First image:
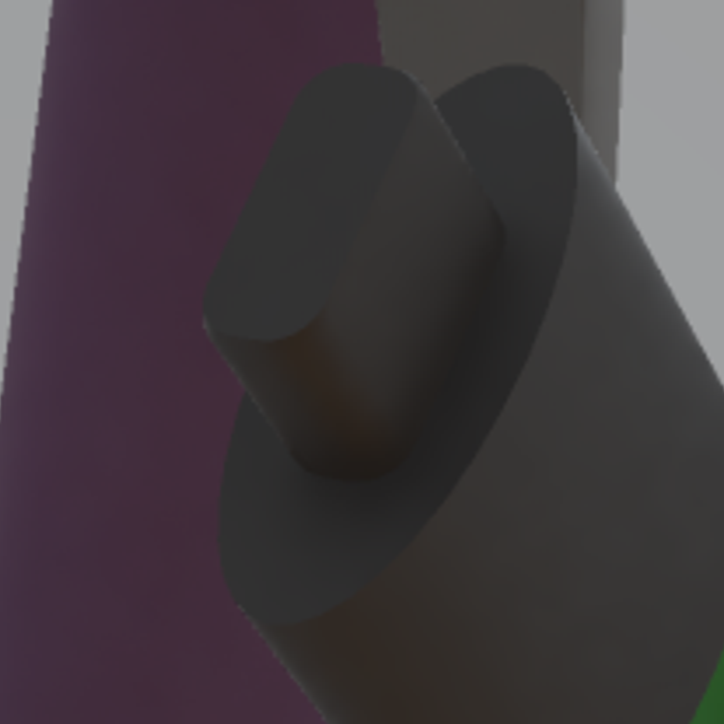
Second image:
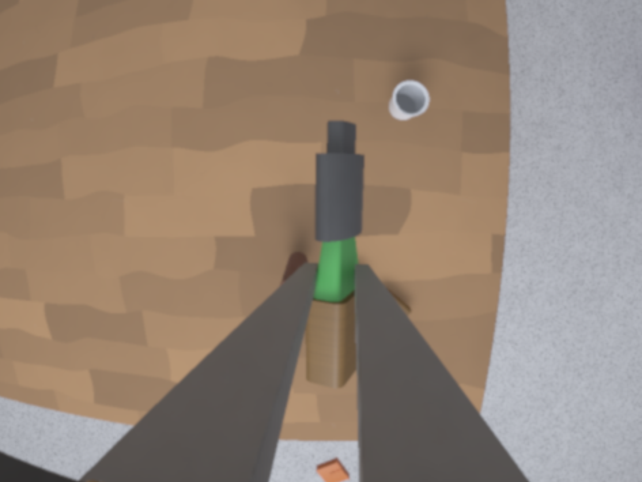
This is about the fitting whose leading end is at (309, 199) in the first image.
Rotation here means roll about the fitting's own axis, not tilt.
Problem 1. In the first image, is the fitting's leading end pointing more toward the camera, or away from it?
toward
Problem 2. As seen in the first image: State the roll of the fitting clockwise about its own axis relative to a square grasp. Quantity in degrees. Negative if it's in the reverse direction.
21
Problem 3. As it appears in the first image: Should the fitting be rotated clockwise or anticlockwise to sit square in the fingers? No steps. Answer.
anticlockwise
